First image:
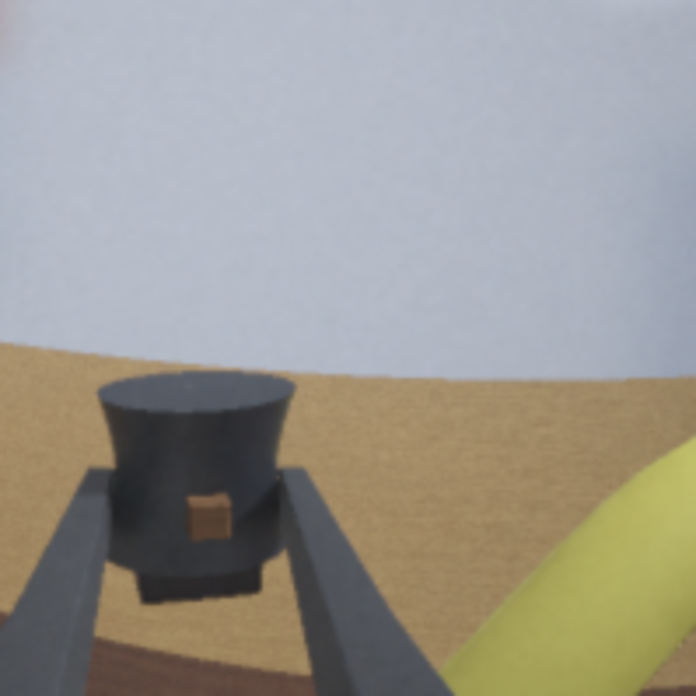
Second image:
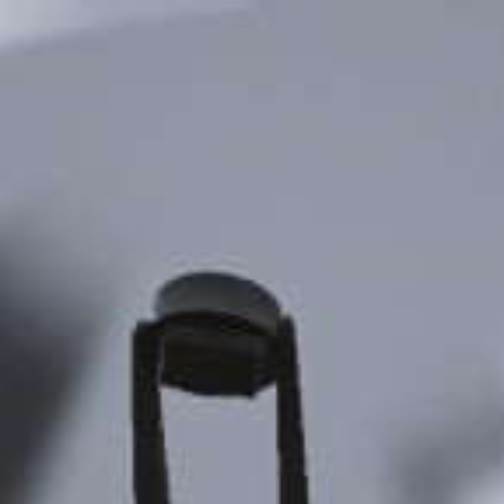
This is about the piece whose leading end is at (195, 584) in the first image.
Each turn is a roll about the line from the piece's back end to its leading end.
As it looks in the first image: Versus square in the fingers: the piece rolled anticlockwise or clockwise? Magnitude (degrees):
10 degrees anticlockwise
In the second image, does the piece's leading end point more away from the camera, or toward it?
Toward
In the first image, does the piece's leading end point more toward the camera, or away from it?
Away
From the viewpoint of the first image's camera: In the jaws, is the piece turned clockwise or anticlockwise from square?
Anticlockwise
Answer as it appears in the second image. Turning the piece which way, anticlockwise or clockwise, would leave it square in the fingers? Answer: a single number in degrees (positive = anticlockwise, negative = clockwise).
+10
